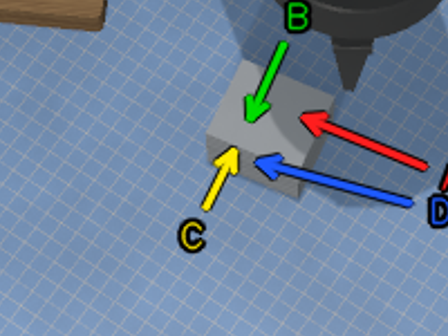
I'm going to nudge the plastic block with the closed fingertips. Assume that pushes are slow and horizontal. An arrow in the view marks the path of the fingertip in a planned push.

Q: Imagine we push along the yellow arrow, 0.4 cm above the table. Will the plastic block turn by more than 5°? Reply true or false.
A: true
